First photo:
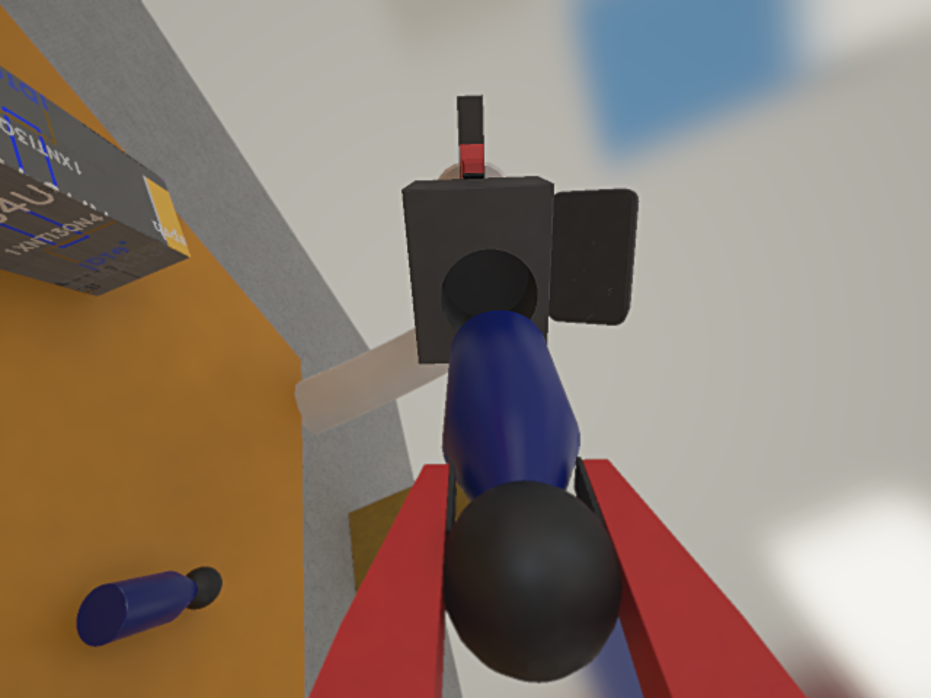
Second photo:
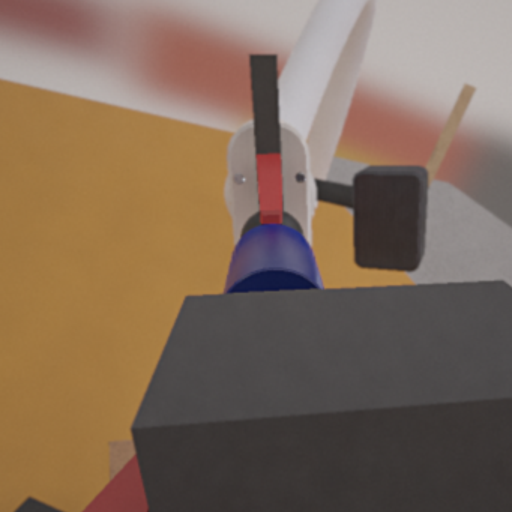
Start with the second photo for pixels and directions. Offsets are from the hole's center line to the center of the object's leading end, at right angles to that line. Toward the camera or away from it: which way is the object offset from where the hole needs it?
Toward
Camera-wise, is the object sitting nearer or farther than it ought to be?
nearer
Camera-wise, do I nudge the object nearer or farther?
farther
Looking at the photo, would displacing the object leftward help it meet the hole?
No
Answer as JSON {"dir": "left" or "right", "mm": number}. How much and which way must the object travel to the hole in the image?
{"dir": "right", "mm": 8.8}
